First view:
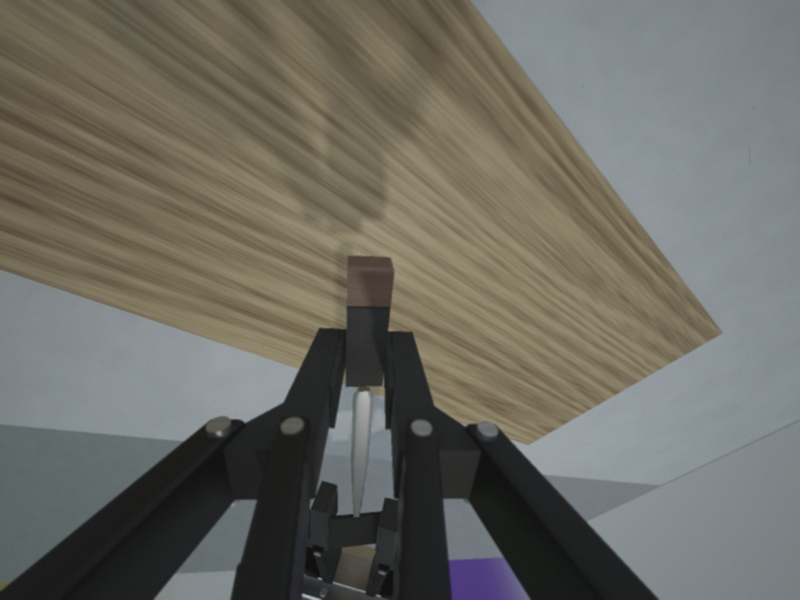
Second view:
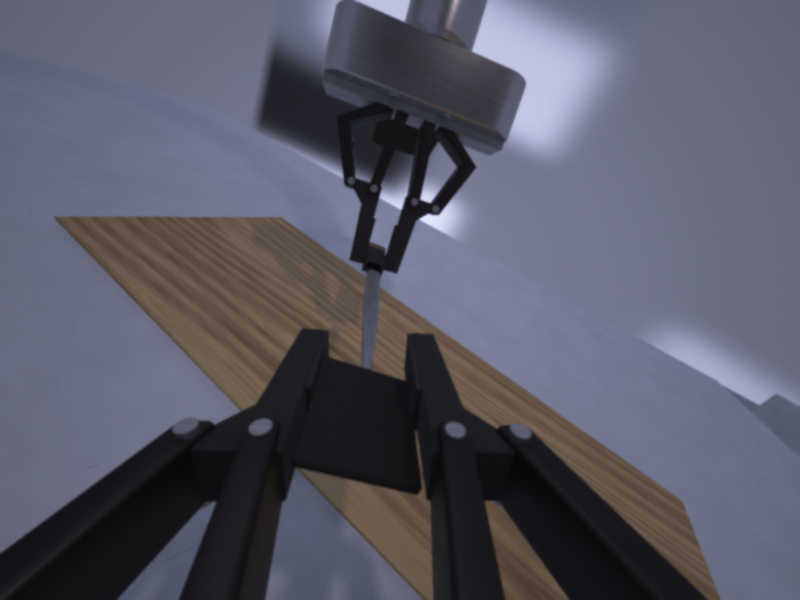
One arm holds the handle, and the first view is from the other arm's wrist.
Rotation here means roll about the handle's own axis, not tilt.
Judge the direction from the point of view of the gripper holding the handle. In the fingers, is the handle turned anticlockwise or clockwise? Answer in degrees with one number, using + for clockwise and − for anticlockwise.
18
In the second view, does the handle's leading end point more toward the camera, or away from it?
Away
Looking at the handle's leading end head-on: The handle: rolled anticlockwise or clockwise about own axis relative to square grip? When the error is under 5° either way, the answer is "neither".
Anticlockwise
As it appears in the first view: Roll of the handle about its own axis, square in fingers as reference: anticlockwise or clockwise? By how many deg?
Anticlockwise, 18°
